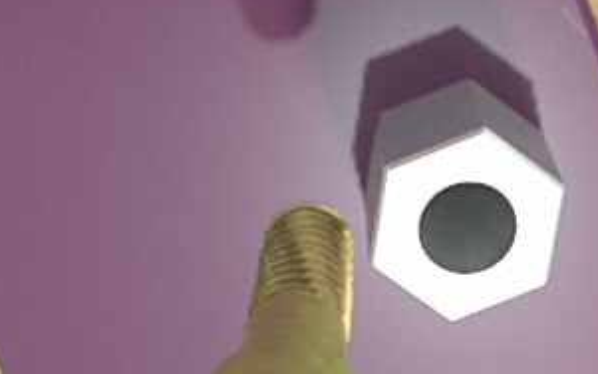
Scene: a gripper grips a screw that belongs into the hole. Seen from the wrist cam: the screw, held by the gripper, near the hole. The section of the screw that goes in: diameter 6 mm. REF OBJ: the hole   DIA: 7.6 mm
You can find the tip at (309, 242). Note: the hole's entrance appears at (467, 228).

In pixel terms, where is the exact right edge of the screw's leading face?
(353, 237)
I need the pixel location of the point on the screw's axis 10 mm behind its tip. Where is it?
(295, 336)
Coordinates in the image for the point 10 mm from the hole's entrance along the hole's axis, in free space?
(486, 308)
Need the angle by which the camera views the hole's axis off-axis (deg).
30
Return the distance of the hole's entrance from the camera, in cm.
9.6 cm
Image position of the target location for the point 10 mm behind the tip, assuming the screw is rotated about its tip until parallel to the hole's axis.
(308, 336)
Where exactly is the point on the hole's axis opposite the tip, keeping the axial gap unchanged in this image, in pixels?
(484, 298)
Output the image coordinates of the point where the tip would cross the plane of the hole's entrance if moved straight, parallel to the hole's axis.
(309, 176)
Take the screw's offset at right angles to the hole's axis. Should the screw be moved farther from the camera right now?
Yes
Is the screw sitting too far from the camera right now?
No
